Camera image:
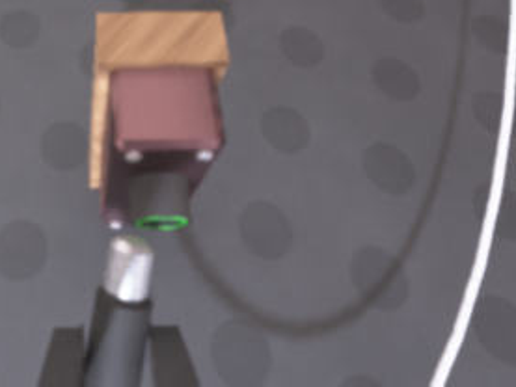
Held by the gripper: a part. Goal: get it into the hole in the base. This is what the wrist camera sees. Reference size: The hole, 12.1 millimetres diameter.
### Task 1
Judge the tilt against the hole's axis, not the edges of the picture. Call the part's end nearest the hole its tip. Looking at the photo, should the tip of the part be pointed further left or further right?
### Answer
It should be pointed further left.
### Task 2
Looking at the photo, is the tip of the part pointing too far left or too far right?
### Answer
It's pointing too far right.
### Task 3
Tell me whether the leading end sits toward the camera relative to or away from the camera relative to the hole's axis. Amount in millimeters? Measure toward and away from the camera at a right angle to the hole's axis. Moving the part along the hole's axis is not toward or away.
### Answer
Unclear from this view: probably between 13.0 mm toward and 2.0 mm toward. A closer look or another angle would help.
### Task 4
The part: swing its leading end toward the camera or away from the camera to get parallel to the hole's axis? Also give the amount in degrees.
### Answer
25° away
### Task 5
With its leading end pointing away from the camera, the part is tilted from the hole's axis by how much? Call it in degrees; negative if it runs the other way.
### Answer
-25
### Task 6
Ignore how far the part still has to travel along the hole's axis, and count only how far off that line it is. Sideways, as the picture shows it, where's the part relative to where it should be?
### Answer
Too far left
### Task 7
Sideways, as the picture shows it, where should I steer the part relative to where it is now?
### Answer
Further right
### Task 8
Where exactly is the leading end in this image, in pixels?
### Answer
[132, 240]
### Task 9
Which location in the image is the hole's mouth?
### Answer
[161, 223]
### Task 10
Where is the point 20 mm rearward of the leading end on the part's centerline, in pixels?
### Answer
[120, 321]
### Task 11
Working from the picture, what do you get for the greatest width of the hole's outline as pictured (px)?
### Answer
43
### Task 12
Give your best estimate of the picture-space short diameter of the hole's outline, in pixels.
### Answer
9
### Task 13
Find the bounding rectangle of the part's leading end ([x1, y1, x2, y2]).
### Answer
[118, 234, 147, 246]
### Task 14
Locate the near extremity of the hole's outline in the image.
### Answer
[161, 218]
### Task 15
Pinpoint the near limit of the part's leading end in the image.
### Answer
[131, 244]
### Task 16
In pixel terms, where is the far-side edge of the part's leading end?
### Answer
[134, 236]
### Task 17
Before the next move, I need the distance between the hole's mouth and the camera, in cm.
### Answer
18.1 cm
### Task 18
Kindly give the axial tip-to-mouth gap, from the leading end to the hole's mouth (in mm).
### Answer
5.2
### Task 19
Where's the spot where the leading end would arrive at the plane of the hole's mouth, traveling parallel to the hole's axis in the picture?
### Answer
[131, 219]
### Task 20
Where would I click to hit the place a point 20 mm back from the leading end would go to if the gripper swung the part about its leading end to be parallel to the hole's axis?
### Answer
[138, 330]
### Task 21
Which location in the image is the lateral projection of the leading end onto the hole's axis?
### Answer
[163, 243]
